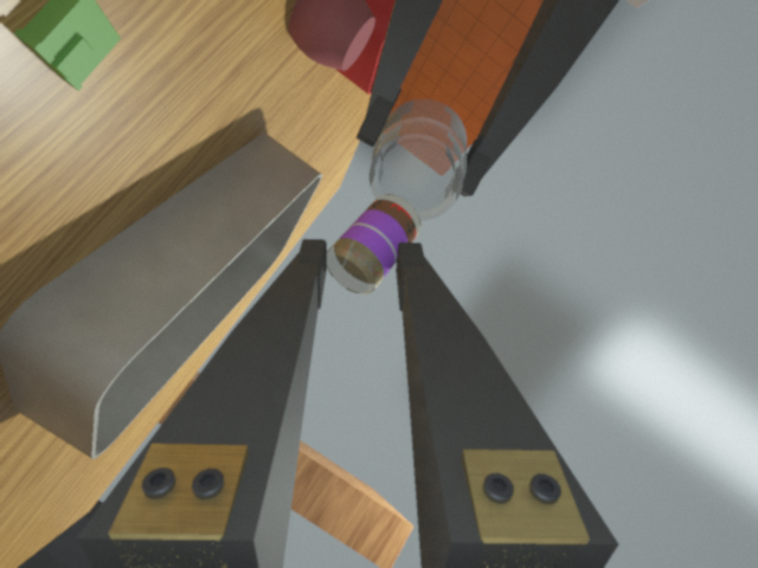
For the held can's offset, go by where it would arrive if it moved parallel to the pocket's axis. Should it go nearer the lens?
Yes

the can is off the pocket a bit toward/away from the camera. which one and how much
away, 12 mm

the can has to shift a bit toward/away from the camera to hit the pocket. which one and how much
toward, 12 mm

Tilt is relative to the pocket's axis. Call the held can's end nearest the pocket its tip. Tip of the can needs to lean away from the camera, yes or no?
Yes

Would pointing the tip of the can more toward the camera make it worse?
Yes

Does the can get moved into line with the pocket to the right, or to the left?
right

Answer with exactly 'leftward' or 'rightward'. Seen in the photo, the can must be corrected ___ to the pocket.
rightward

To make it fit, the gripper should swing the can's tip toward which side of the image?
Left
